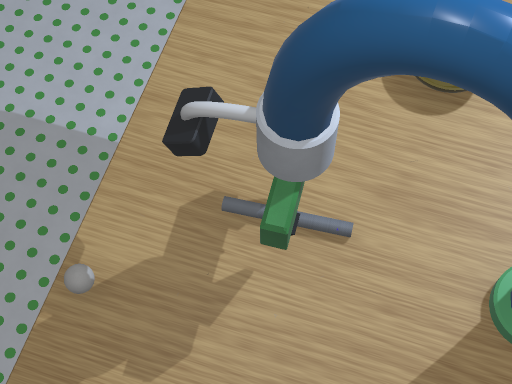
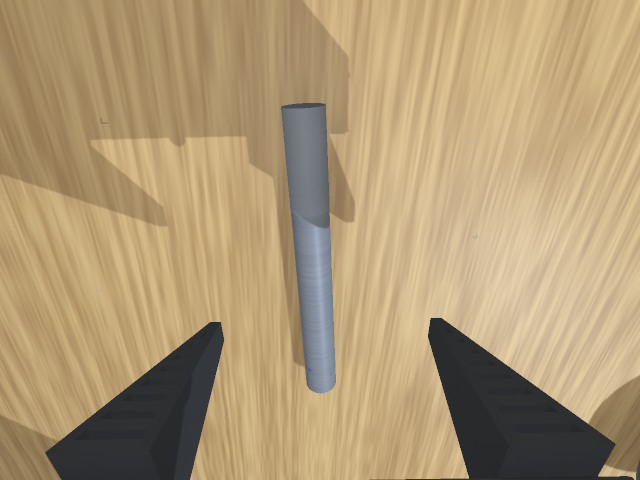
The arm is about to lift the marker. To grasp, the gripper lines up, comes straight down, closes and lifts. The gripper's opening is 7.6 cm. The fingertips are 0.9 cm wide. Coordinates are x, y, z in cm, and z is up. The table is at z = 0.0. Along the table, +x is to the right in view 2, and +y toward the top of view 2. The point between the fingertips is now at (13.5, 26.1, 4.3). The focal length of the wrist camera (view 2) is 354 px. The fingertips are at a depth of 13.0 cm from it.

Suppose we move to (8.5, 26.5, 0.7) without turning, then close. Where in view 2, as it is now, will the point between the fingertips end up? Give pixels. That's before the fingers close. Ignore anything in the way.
(214, 267)

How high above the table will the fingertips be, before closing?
0.7 cm

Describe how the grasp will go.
A finger hits the marker on the way in.

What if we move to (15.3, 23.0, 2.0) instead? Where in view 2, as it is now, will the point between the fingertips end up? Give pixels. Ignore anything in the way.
(364, 348)

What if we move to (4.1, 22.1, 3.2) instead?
(114, 383)

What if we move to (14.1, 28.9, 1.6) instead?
(342, 228)

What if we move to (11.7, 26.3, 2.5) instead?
(282, 297)

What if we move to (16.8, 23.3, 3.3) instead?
(404, 365)

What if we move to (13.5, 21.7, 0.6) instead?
(323, 346)
